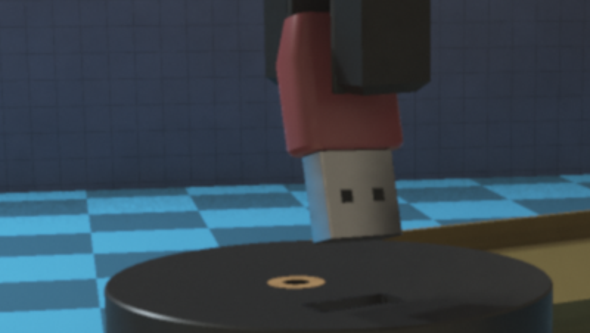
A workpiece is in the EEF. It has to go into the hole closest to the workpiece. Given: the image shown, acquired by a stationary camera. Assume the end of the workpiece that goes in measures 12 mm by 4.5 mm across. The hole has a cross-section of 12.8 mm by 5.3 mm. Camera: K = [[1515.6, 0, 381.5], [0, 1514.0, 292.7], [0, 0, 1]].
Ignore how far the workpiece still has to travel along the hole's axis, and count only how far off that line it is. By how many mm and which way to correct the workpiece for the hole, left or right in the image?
0.7 mm left
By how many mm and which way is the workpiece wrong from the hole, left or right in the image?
0.7 mm right
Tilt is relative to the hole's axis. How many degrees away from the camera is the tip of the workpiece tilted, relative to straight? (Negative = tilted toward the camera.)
-15°
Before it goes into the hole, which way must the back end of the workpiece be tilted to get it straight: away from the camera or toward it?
The back end must be tilted 15° toward the camera.
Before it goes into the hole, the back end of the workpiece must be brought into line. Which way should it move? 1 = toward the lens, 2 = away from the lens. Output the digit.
1
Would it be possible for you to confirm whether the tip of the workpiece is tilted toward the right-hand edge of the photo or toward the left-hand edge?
It is tilted toward the right-hand edge.
